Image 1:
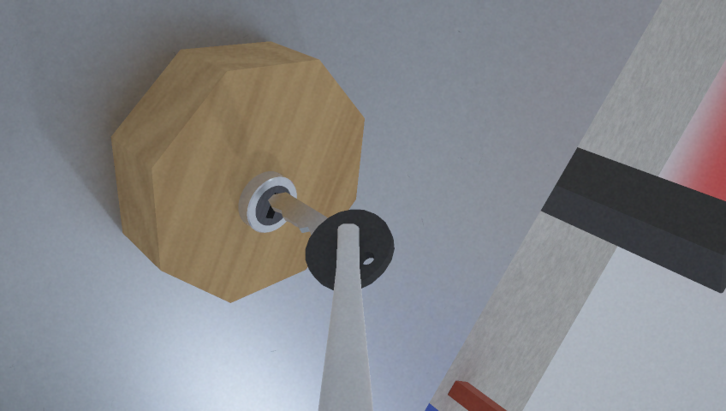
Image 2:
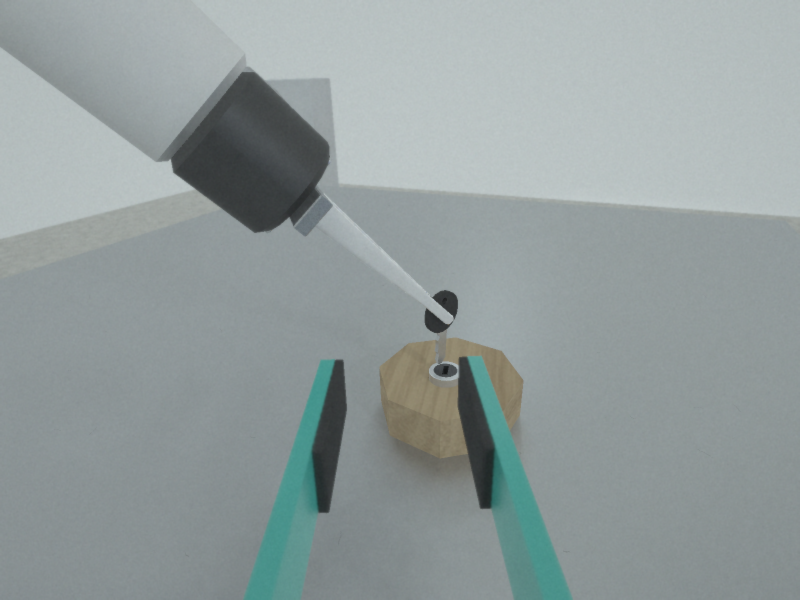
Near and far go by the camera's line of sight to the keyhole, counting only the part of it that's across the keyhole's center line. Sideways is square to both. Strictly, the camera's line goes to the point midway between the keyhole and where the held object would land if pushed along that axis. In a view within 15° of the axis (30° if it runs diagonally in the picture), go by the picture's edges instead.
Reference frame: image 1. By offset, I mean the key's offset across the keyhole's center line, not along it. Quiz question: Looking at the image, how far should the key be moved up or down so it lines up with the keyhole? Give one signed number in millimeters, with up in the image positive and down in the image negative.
-1.4 mm
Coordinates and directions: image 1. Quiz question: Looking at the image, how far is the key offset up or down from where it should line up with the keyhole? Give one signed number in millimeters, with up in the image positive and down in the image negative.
+1.4 mm
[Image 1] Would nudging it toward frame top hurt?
Yes
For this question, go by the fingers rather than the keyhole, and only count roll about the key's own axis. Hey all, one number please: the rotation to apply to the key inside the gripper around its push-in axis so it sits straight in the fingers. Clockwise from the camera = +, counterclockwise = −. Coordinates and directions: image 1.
24.1°
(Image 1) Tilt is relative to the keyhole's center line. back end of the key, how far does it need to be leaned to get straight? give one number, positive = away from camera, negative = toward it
-1.9°
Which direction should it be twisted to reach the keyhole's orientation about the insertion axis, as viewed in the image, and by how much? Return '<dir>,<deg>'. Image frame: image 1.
counterclockwise,35.5
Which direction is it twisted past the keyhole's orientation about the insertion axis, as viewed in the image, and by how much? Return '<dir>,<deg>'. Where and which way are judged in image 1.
clockwise,35.5
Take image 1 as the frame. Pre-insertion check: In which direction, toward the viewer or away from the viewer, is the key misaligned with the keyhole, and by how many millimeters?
Toward the viewer, 5.0 mm
